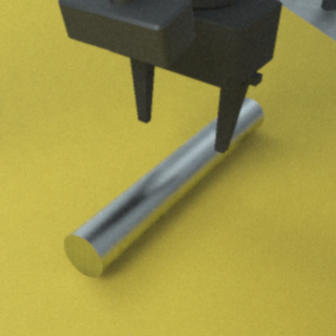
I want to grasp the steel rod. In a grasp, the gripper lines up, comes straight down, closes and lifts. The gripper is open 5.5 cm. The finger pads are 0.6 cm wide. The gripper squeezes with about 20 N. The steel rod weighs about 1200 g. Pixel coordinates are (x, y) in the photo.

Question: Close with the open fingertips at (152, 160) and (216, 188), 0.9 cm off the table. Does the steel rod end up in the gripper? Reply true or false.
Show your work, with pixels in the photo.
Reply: Way in: clear.
The fingers overlap it by 2.1 cm from their tips.
Width at the pads: 2.9 cm
Once gripped, the pads press on it head-on.
Weight: about 1200 g
Center of mass: (180, 172), 0.6 cm horizontally from the middle of where it's gripped
The pads can hold that.
Answer: true
